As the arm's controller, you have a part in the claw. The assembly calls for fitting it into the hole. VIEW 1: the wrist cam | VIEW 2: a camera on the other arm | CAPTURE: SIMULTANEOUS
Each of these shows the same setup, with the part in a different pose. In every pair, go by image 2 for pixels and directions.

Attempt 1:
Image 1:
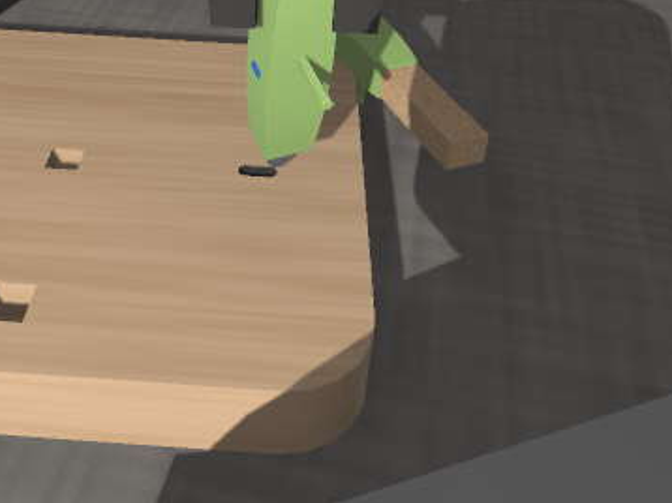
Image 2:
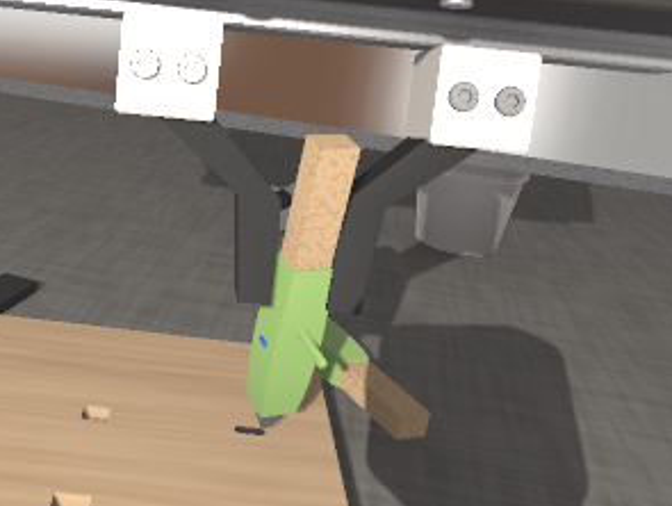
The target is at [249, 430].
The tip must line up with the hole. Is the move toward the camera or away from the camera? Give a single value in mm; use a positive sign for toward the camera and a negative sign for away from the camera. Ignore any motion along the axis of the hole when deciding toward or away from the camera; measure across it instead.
1

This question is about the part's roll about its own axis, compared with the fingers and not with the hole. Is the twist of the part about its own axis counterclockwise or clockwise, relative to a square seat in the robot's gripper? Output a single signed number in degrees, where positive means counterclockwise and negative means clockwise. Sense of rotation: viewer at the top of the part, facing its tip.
23

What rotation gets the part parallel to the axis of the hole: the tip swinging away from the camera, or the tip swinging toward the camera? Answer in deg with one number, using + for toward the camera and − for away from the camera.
11

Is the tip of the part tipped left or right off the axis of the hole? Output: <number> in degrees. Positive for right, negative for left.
-3

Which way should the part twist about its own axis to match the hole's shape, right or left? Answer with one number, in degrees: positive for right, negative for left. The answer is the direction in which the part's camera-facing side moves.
-23

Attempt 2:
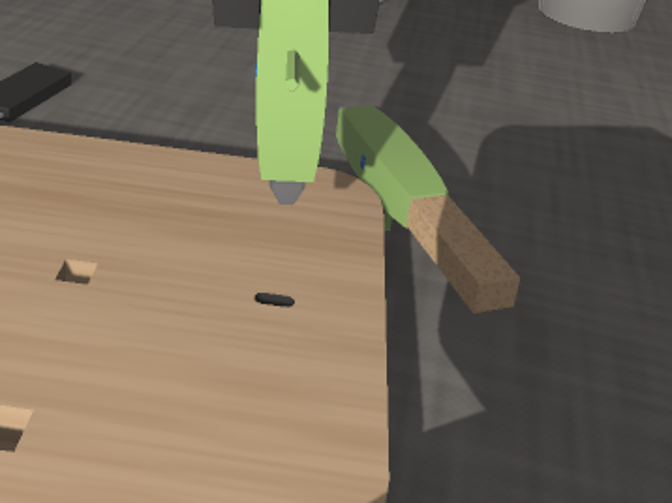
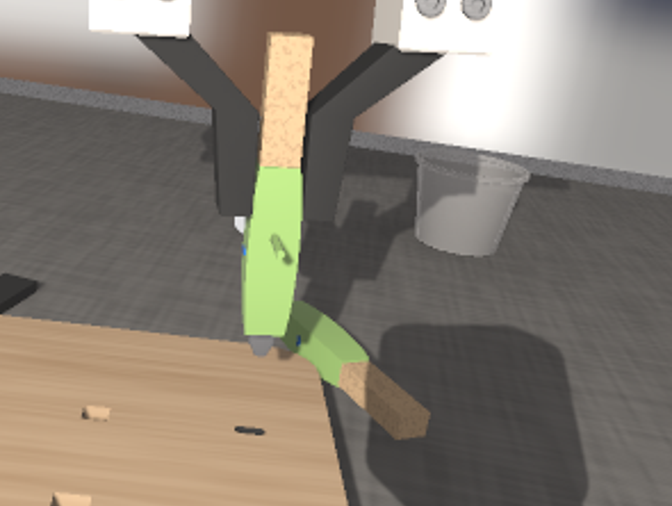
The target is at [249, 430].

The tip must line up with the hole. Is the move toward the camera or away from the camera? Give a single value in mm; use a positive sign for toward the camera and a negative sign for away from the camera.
4

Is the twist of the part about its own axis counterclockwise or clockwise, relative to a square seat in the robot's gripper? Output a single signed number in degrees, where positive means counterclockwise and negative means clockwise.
0

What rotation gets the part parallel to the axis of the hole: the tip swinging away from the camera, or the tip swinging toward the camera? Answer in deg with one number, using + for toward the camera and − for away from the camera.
1

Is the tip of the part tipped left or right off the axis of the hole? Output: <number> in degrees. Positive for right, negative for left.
3

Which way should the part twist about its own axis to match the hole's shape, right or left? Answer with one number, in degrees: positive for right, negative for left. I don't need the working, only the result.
-4

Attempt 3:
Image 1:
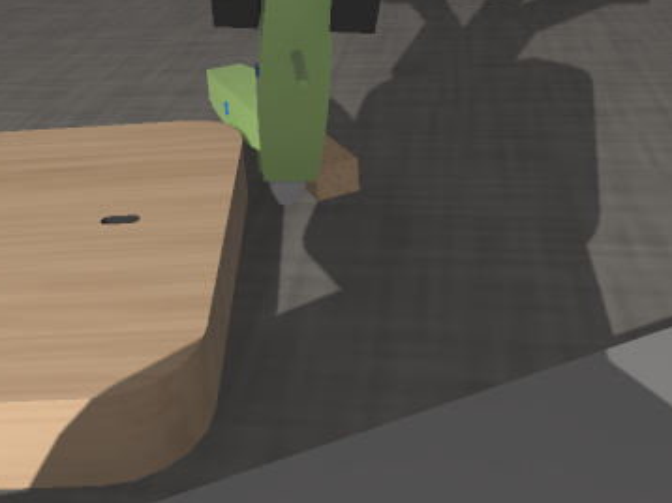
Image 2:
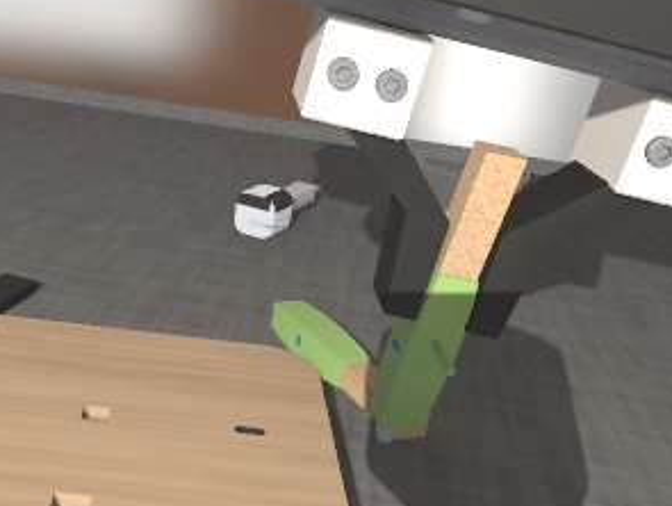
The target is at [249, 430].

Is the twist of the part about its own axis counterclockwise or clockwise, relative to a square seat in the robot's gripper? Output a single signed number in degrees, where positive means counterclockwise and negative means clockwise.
6

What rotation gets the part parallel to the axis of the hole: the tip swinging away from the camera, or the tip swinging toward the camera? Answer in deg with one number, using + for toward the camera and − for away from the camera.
5

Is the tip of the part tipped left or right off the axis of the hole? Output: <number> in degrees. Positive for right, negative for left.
-8

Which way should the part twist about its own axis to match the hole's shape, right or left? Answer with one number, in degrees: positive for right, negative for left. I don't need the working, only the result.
-6

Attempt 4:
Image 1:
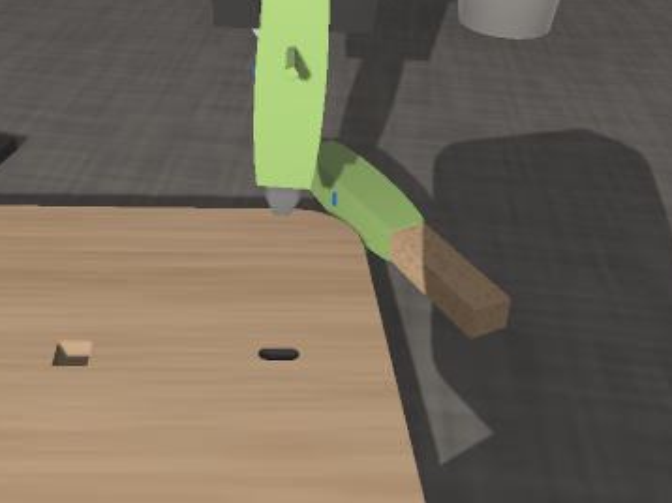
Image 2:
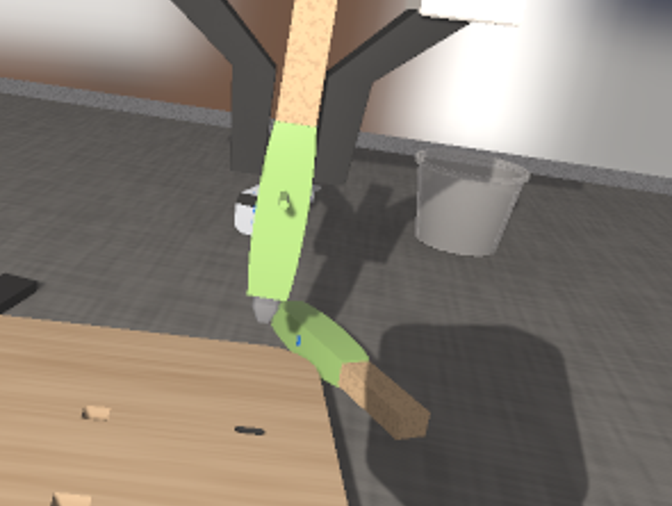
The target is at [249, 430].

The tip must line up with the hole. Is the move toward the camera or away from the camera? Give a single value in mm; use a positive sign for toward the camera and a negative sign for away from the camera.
3

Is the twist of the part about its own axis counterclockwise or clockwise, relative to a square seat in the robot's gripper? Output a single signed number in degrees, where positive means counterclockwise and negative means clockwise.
0

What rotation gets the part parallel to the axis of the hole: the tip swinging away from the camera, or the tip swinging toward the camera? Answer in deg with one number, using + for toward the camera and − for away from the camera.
-4

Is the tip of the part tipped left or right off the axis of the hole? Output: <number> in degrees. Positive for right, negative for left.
-1

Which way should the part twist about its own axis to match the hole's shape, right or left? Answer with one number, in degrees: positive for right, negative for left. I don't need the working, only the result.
5

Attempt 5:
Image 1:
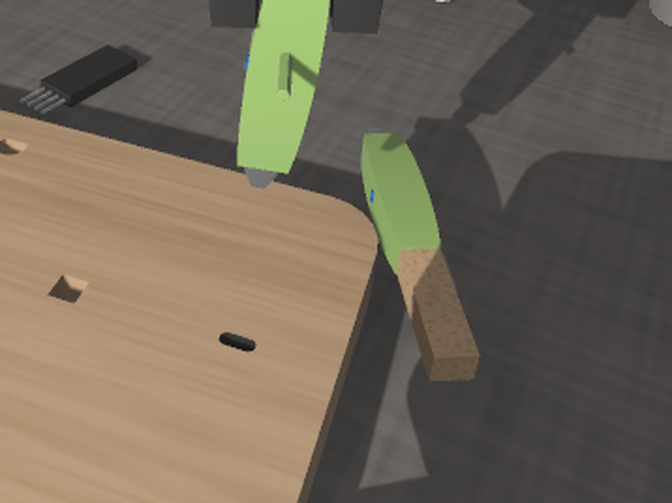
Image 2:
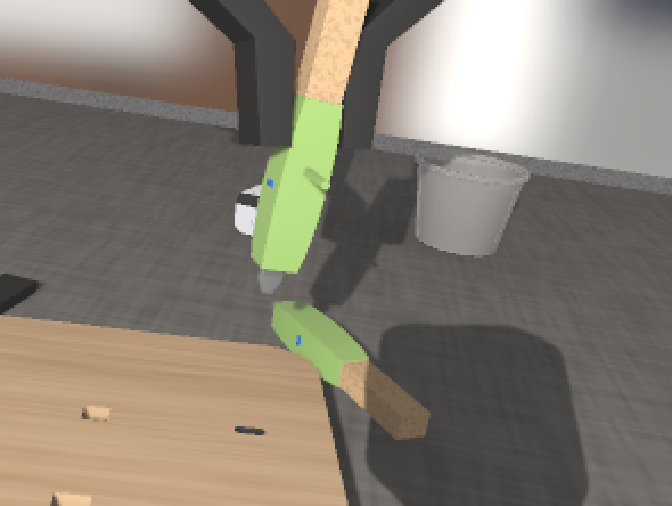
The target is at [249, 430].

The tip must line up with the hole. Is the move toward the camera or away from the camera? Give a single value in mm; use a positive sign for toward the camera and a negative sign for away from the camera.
7

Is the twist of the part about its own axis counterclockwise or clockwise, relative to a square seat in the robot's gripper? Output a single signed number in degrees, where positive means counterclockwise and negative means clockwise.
0

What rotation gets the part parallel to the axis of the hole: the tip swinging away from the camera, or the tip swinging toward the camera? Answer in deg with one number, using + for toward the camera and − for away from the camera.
-2

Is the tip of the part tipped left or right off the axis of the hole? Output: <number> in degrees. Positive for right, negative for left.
-6

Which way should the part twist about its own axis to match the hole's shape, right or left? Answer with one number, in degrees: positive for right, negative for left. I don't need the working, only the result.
-16
